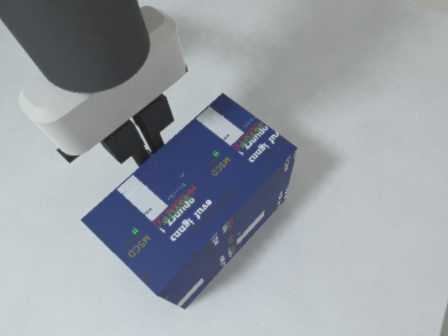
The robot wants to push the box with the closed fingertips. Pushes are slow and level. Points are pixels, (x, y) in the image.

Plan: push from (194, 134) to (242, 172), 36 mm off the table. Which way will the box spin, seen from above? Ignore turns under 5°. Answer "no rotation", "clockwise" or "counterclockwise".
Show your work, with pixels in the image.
In the image, it goes mostly right.
The center of mass is at (202, 208). Projected to the push's height, it's at (204, 213).
The push's line passes above the center of mass.
Pushing right, above the center of mass, turns it clockwise.
Answer: clockwise
